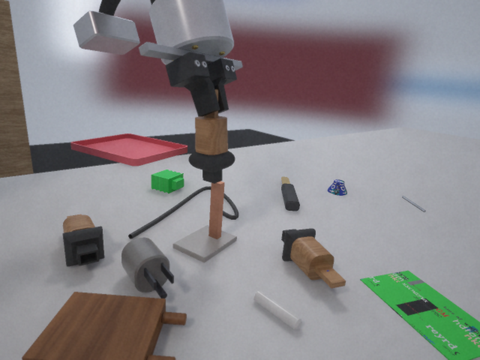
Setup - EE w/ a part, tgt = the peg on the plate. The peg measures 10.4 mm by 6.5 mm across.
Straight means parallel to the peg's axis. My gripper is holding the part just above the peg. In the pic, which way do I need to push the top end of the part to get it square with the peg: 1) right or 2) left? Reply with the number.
1

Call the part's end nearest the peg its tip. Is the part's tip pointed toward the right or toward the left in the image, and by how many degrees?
Toward the right, 4°

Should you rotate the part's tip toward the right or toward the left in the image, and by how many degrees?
Toward the left, 4°

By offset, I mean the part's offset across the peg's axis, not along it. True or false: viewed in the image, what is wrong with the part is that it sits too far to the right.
False
